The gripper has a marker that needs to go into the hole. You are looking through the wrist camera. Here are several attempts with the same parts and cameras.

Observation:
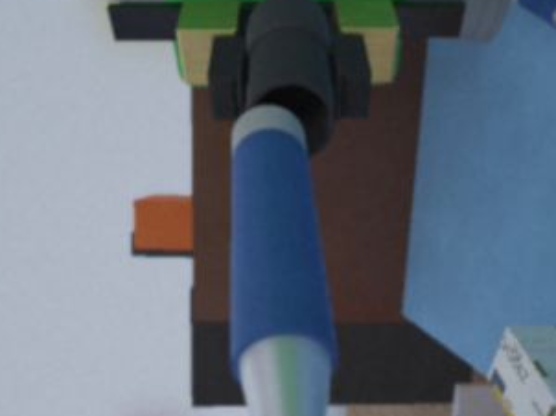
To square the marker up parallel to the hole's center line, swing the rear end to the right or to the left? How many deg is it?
left, 3 degrees
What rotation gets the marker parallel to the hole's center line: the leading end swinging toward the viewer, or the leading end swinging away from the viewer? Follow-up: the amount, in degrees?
0 degrees
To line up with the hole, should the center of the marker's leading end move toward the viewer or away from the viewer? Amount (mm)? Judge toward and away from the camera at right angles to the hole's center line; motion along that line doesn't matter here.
away, 2 mm
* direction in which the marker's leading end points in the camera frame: [-0.07, -0.77, 0.64]

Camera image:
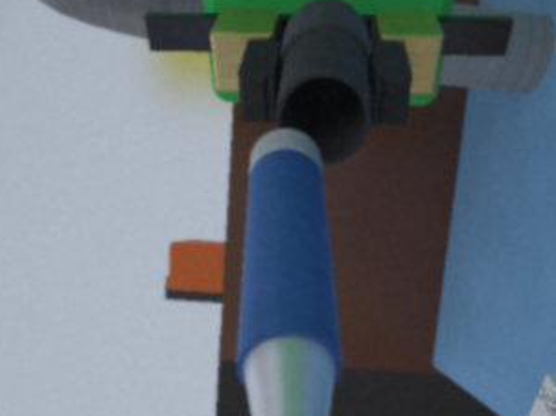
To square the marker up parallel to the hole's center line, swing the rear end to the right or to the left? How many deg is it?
left, 4 degrees
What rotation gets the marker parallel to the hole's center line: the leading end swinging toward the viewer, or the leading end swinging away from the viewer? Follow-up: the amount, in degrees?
0 degrees
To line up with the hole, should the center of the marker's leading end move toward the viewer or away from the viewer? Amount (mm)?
toward, 11 mm
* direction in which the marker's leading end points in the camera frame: [-0.02, -0.72, 0.69]

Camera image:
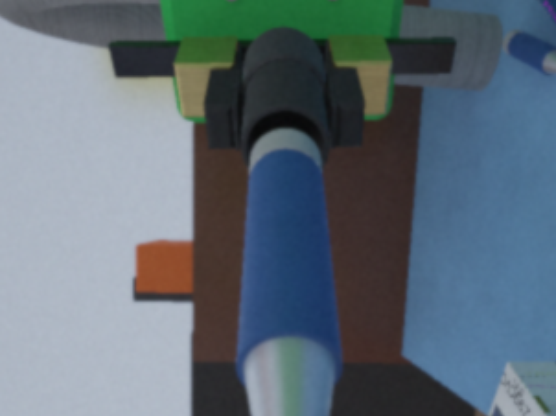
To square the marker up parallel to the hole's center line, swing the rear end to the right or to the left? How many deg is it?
0 degrees
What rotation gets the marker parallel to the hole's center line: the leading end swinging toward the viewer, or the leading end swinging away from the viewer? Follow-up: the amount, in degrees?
0 degrees
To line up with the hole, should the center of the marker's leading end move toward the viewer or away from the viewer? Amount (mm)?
0 mm
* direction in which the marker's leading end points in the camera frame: [-0.02, -0.72, 0.69]

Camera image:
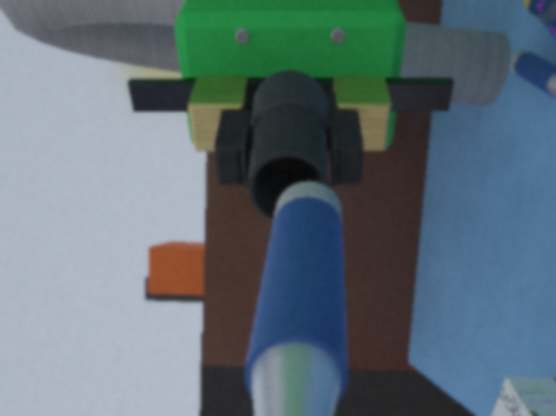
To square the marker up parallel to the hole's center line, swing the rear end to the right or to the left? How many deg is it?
right, 3 degrees
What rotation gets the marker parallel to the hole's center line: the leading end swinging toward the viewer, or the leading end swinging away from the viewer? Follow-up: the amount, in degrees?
toward, 10 degrees
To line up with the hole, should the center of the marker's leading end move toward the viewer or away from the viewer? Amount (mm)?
0 mm
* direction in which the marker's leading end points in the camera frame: [0.05, -0.59, 0.80]

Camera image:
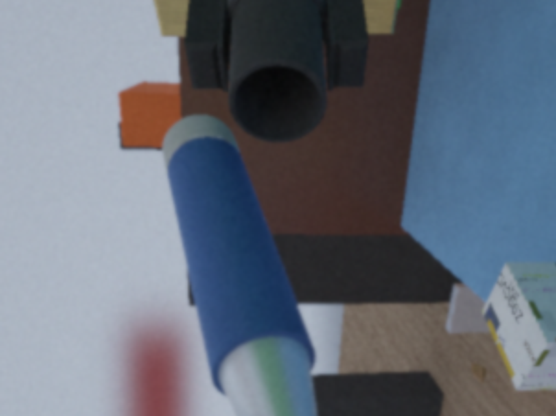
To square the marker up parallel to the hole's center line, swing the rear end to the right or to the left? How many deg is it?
left, 12 degrees
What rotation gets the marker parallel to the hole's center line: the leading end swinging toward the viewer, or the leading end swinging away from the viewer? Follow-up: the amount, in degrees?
toward, 13 degrees
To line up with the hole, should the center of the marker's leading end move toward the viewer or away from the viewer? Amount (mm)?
toward, 10 mm
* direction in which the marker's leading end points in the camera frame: [-0.26, -0.74, 0.62]
